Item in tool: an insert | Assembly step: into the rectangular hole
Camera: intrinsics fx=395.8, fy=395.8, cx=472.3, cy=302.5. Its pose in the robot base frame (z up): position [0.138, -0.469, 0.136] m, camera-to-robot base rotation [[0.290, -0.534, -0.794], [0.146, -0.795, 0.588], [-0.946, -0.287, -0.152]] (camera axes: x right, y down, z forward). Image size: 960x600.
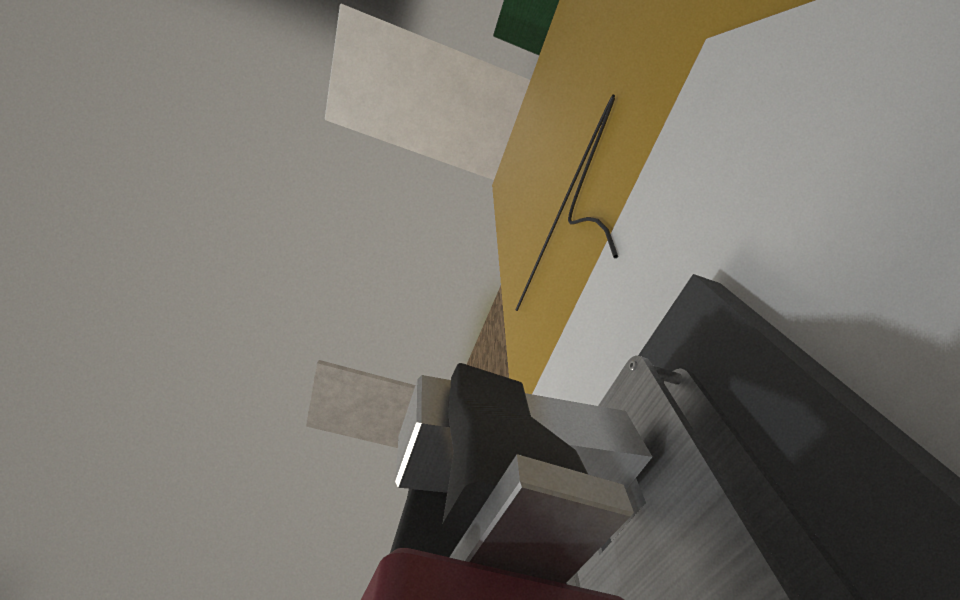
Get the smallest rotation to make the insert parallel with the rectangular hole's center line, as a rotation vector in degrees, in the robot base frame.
[-6, -2, 0]
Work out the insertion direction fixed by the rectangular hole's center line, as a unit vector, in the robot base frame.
[0.00, 0.00, -1.00]
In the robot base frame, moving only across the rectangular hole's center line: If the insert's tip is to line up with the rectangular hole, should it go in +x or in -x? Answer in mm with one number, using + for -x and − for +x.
14.3
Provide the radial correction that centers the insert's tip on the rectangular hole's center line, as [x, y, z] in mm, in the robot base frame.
[-14.3, -10.9, 0.0]
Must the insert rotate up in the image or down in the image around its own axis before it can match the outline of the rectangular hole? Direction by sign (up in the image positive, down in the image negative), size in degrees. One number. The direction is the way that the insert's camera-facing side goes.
0.0
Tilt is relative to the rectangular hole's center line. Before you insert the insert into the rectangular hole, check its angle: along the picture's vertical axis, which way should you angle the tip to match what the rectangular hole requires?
Down
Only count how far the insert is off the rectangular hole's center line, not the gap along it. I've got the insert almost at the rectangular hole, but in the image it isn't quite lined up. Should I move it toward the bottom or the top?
bottom
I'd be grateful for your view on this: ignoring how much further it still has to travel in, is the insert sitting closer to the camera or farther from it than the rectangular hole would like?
closer
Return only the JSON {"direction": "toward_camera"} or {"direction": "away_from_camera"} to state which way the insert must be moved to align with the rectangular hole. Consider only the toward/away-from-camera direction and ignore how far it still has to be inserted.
{"direction": "away_from_camera"}
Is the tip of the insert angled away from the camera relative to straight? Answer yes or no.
yes
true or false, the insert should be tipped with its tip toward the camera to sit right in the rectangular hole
true
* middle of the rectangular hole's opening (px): x=611, y=499
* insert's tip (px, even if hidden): x=620, y=459
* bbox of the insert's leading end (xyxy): [595, 415, 651, 504]
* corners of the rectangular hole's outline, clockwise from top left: x=622, y=448, x=643, y=501, x=599, y=551, x=585, y=497
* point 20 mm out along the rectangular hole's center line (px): x=564, y=488
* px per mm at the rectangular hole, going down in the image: 2.8
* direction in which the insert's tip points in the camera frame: [0.94, 0.22, 0.25]
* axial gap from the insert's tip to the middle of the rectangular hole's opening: 4.3 mm
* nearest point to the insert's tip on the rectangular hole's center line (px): x=601, y=496
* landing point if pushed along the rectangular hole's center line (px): x=631, y=462
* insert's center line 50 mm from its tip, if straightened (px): x=496, y=428
